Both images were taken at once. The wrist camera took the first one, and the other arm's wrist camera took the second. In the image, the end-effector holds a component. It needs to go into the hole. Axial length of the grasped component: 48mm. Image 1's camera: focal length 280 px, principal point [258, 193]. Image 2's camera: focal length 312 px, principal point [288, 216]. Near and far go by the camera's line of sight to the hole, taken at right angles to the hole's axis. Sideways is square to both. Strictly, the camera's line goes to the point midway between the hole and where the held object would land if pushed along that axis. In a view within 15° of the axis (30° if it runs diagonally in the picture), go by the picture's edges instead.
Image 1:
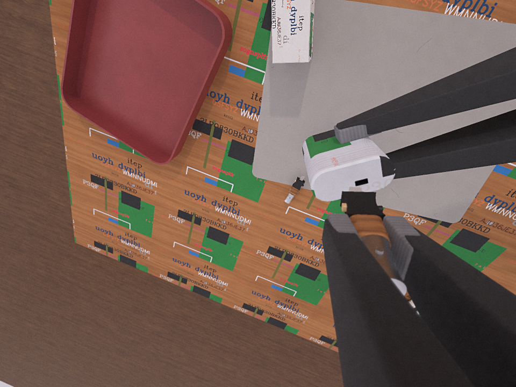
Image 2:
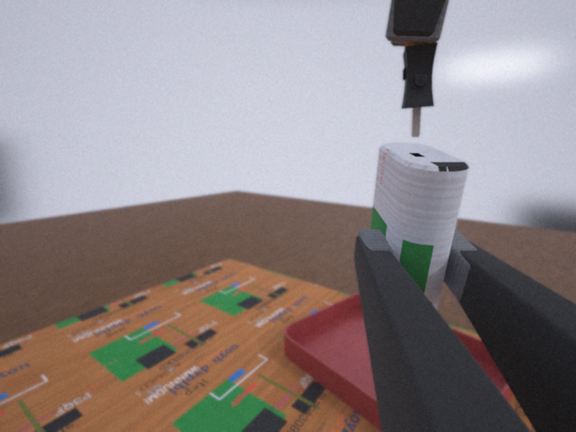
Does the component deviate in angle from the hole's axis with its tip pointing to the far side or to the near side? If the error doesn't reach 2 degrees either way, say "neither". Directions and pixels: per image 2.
near side
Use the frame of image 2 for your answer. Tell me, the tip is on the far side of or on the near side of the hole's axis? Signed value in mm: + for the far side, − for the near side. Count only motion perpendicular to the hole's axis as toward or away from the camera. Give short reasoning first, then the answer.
Image 2: tip at [415, 136], hole at [417, 154]
Image 1: tip at [354, 188], hole at [361, 182]
Let g be the gap along the axis, d the offset away from image 2's camera, and s the offset to the right in image 2
s ≈ -1.2 mm
In image 2 it looks 4.7 mm out along the axis: 0.98 g + 0.19 d = 4.7
In image 1 it looks -3.5 mm across the axis (right is positive): -0.77 d + 0.64 s = -3.5
Solving: g = 4.1 mm, d = 3.5 mm
Answer: +3.5
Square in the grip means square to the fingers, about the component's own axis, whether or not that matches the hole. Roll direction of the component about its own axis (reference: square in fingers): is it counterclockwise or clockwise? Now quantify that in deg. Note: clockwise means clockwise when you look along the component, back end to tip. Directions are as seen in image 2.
counterclockwise, 5 degrees
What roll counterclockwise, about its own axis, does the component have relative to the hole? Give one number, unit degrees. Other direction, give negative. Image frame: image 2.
-16
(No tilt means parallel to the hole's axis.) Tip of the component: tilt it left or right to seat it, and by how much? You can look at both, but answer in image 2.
Left by 6°
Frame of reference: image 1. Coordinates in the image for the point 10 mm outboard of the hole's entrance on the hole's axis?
[368, 193]
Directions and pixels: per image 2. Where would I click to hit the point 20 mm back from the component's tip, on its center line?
[418, 52]
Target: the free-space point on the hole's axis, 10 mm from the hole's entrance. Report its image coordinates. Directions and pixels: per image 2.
[423, 114]
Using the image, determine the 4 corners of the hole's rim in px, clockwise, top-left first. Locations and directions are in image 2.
[408, 152], [417, 152], [425, 157], [415, 157]
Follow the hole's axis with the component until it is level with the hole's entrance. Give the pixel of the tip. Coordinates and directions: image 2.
[412, 152]
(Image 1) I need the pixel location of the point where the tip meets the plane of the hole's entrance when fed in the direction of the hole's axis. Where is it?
[352, 184]
